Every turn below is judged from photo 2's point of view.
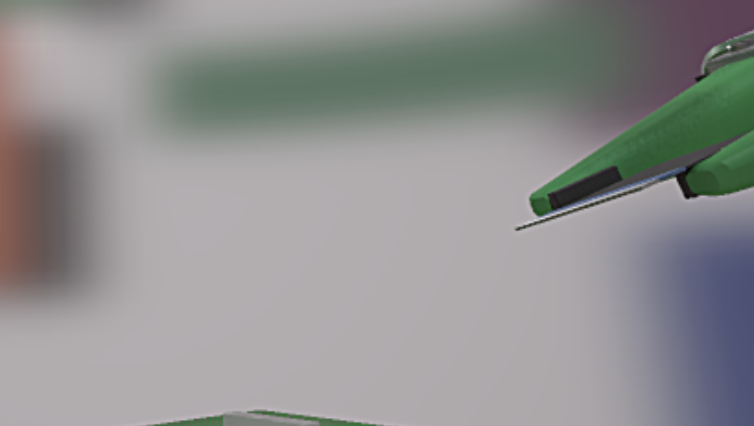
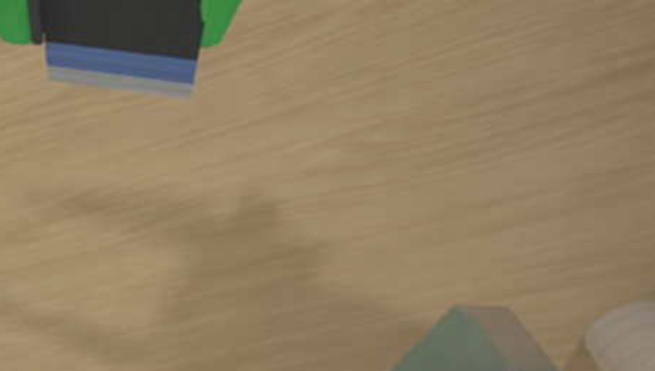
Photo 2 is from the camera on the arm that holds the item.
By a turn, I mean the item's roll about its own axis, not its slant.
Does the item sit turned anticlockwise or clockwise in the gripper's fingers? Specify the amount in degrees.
8° clockwise

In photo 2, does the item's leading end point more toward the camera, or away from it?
Away
